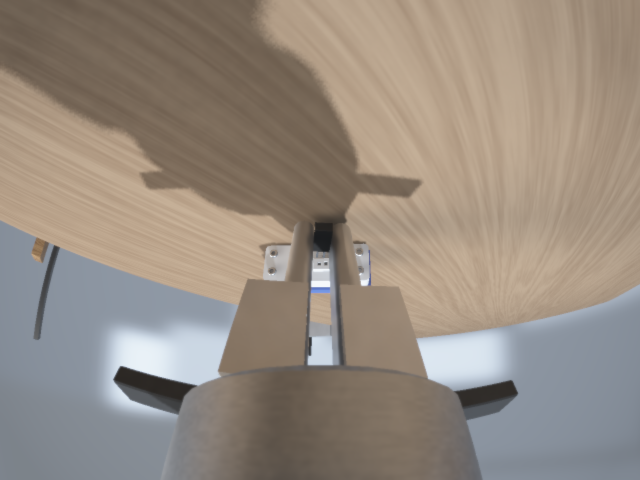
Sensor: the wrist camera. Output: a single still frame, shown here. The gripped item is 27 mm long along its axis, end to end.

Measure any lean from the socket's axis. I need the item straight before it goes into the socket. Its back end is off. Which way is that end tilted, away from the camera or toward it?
Away from the camera.
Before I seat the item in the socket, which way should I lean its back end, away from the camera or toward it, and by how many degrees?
Toward the camera, by 4 degrees.
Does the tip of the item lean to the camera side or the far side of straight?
It leans to the camera side, by 4°.
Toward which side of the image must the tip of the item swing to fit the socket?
Right
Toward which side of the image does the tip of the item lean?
Left
